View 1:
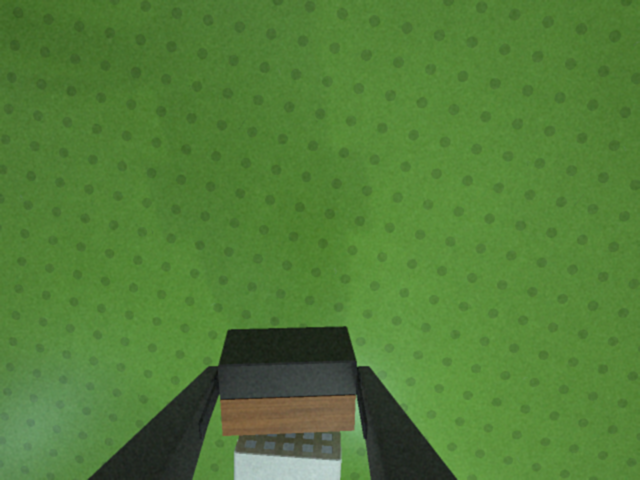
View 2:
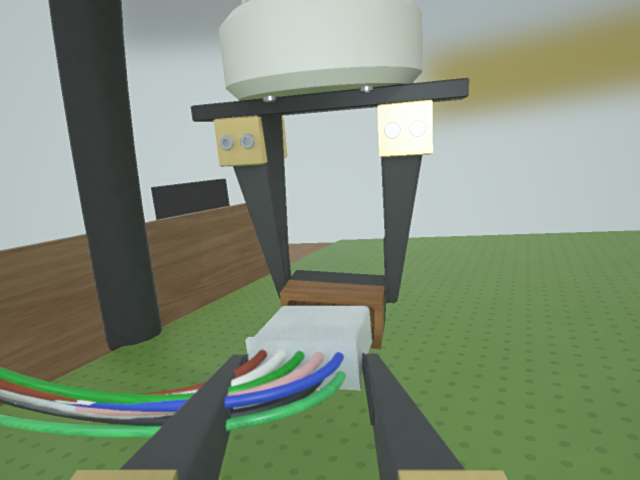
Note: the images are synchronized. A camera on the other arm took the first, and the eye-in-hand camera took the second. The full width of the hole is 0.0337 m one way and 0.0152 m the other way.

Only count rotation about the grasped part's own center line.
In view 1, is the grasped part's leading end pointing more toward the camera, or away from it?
toward
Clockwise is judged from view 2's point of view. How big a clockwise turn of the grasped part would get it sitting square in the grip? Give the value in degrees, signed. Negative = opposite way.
5
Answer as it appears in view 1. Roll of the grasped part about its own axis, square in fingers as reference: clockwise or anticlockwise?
clockwise
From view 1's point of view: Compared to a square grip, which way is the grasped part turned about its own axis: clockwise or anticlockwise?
clockwise
